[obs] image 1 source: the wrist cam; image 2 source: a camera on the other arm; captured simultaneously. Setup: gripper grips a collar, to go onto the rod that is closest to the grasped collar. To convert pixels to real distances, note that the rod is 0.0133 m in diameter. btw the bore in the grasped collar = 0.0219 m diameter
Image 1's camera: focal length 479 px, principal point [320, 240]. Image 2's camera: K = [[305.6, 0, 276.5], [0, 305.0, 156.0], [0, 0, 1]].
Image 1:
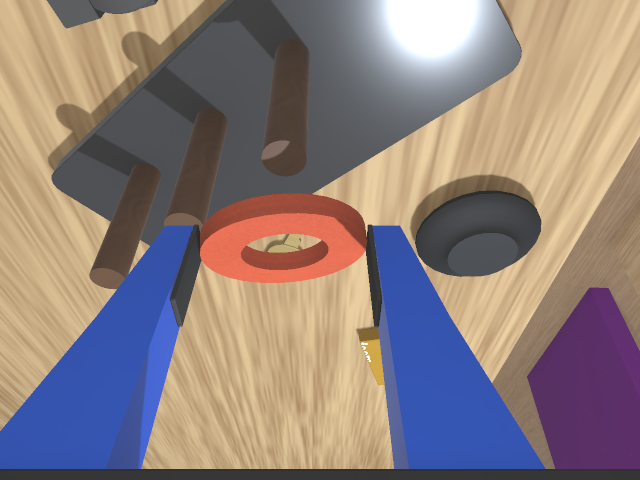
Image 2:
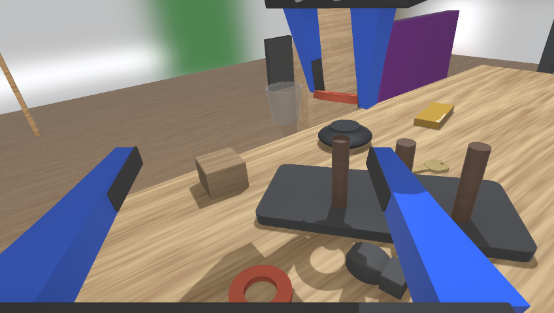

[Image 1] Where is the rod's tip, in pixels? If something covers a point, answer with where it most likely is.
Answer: [284, 159]
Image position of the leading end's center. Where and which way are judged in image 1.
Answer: [283, 234]
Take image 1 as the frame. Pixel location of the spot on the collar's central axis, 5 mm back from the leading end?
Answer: [285, 252]
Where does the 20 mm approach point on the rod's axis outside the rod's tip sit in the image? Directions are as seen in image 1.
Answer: [280, 206]
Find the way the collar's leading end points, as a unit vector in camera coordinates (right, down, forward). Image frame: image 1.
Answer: [-0.10, -0.90, 0.43]
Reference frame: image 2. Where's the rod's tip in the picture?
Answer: [341, 138]
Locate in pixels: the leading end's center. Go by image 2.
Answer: [341, 100]
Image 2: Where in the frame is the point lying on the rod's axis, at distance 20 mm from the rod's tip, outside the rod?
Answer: [341, 113]
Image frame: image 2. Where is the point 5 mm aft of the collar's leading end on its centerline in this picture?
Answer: [342, 93]
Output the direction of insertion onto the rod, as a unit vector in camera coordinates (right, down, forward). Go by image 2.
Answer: [0.08, 0.87, 0.48]
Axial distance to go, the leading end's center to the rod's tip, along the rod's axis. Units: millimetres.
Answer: 29.2 mm
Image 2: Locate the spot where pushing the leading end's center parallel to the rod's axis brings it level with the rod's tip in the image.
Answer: [340, 137]
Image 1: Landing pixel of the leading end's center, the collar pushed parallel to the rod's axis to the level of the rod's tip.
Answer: [289, 162]
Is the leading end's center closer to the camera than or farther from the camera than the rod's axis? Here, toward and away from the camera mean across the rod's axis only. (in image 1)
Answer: farther
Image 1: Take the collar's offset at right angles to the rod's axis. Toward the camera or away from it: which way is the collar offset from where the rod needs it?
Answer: Away
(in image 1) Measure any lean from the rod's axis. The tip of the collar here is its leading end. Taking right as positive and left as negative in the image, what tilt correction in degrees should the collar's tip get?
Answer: 7°
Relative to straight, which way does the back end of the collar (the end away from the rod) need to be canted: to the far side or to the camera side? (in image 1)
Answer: Camera side
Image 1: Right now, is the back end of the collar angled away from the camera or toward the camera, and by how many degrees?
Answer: Away from the camera, 16 degrees
